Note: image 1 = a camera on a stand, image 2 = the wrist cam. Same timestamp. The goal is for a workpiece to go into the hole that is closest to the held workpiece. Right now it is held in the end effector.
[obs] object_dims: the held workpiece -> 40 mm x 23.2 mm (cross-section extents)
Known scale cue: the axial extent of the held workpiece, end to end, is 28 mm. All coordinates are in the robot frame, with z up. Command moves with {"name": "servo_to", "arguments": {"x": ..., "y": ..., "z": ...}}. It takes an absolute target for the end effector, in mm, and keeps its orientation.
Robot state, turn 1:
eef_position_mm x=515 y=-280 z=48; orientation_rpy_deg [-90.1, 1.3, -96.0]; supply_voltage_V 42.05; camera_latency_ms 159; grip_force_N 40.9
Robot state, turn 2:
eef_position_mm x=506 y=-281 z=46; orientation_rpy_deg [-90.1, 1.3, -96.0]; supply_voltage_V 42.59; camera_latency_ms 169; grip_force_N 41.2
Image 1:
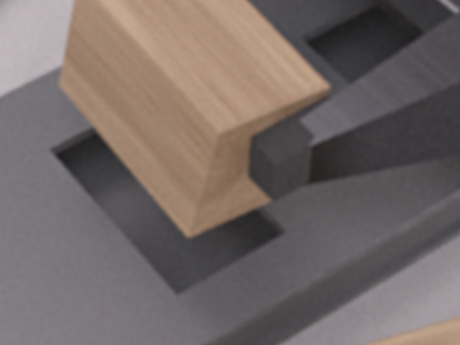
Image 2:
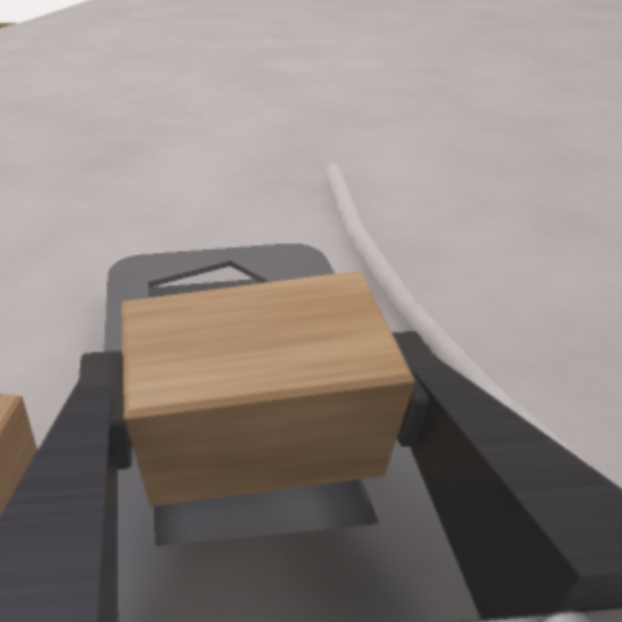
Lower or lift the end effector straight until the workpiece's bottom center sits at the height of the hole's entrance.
{"name": "servo_to", "arguments": {"x": 506, "y": -281, "z": 32}}
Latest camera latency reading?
169 ms
